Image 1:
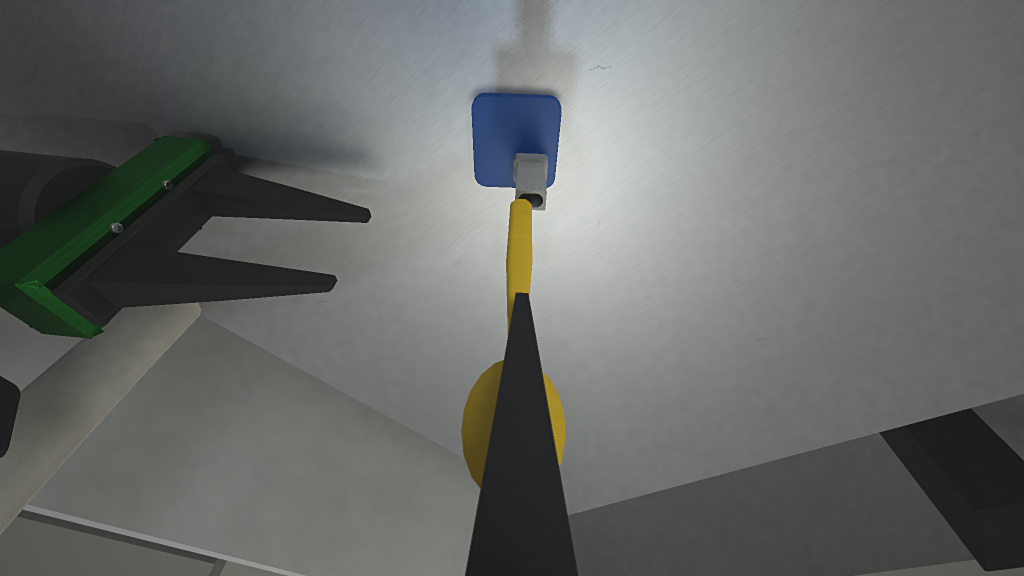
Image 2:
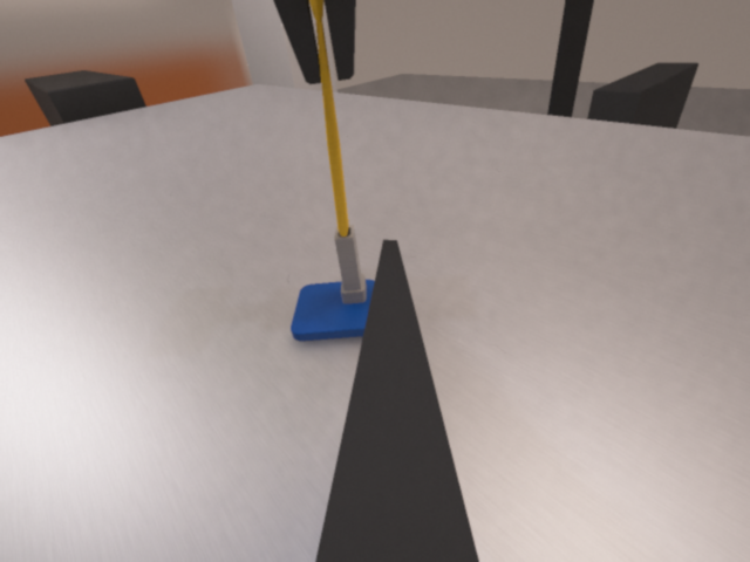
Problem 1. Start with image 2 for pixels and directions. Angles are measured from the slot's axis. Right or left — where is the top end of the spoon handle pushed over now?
It is pushed over to the right.
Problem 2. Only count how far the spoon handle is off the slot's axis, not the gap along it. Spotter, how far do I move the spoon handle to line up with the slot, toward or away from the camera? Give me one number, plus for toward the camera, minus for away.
-4.7 mm
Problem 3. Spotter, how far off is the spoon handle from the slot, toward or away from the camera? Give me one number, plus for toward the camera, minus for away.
+4.7 mm
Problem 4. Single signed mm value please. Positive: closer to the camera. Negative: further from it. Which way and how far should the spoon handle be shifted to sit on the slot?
-4.7
